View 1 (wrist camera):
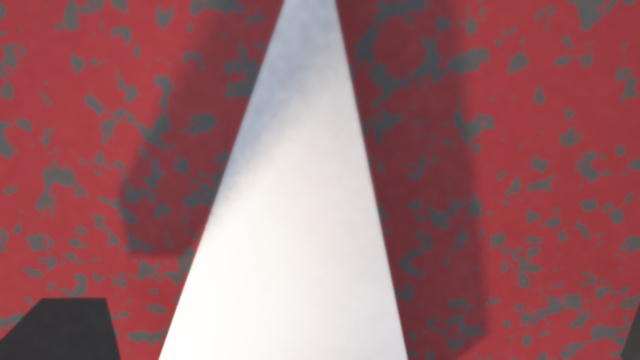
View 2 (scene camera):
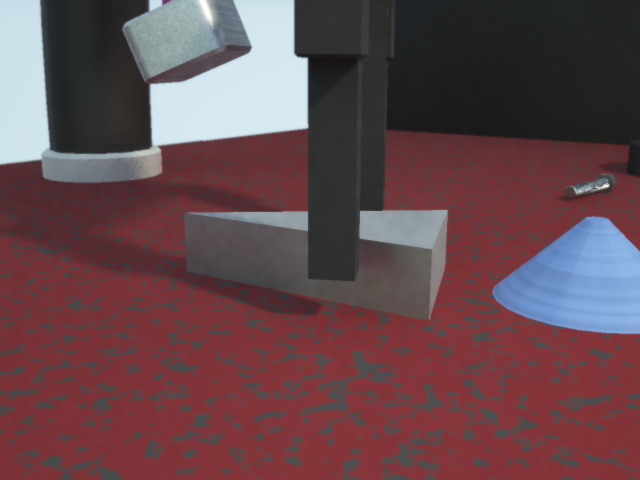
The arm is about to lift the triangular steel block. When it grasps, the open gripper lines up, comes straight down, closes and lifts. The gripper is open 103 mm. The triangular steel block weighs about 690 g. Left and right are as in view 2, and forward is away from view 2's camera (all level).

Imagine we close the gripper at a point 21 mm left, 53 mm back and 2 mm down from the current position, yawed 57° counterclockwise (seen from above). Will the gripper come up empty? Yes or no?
Yes
